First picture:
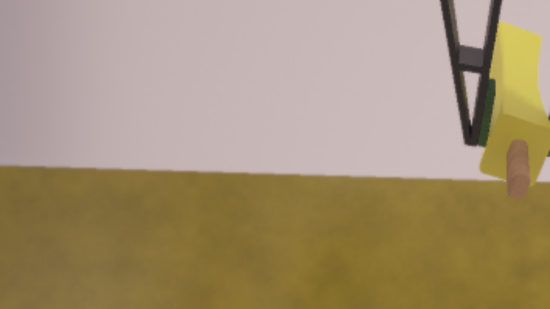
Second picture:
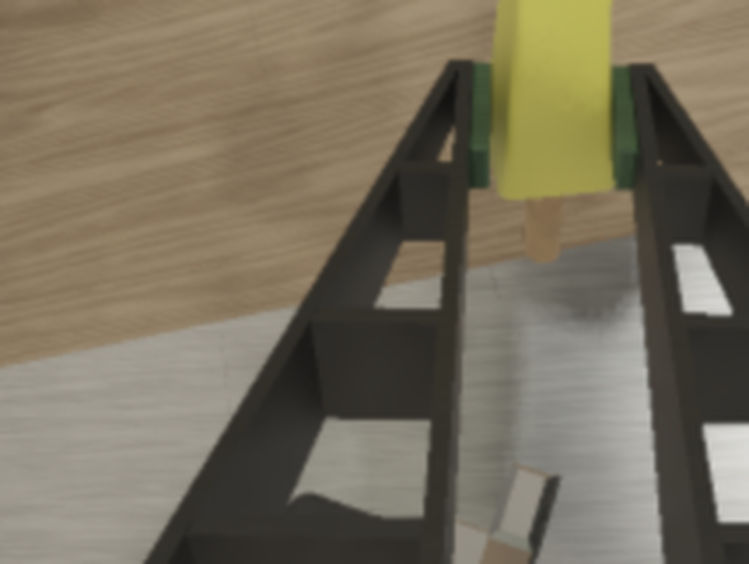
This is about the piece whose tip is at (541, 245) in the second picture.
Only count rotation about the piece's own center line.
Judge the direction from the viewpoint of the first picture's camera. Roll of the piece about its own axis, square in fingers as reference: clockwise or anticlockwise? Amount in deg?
10 deg clockwise
